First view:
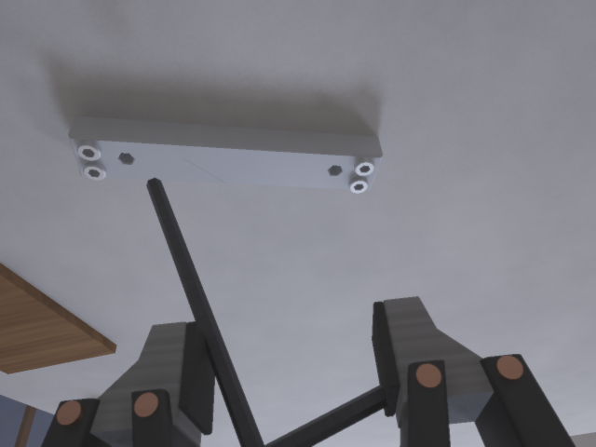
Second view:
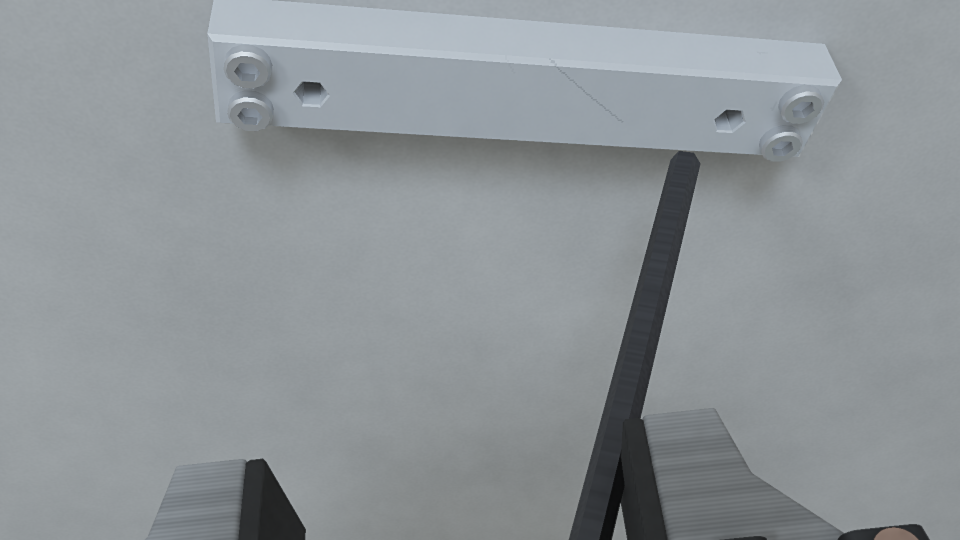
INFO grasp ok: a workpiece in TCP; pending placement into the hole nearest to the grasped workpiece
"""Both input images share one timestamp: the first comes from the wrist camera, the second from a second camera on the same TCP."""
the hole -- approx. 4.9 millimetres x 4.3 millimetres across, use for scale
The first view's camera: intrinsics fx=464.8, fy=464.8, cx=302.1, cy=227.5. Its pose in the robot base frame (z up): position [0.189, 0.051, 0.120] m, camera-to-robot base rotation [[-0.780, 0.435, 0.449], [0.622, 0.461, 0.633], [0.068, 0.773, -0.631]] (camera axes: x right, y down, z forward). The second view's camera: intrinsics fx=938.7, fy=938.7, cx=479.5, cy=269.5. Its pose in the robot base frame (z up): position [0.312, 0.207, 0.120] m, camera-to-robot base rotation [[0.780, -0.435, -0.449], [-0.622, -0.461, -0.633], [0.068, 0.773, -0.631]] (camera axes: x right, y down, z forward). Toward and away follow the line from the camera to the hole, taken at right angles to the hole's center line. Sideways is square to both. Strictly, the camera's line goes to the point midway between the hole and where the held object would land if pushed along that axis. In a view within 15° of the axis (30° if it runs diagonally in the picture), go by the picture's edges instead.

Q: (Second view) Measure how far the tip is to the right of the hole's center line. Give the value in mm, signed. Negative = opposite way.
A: -8
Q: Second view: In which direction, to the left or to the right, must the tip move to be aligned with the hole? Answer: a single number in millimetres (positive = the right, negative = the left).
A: 8
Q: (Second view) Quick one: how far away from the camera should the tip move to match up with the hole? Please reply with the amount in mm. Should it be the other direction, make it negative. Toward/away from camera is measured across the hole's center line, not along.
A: 5
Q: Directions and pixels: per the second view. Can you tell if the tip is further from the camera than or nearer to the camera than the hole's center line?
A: Nearer
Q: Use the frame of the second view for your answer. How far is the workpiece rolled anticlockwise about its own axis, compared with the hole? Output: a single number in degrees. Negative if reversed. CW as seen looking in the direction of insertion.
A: 14
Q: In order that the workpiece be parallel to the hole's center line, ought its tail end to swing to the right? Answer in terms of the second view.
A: Yes
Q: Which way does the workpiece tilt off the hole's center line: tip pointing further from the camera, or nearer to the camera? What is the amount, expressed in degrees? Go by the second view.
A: 11° further
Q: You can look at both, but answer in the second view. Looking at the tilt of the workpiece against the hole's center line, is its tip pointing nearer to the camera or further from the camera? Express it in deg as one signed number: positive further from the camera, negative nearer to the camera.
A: 11
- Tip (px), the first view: (153,182)
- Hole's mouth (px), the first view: (126,158)
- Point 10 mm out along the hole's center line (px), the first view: (120,181)
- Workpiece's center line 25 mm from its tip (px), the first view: (176,244)
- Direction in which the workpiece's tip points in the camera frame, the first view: [-0.43, -0.72, 0.55]
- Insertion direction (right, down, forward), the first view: [-0.07, -0.77, 0.63]
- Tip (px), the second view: (685,160)
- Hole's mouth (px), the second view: (729,121)
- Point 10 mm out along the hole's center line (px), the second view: (744,165)
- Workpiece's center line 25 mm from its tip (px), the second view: (655,279)
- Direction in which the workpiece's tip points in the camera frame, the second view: [0.30, -0.72, 0.63]
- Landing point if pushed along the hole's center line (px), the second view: (673,118)
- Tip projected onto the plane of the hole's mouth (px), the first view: (157,160)
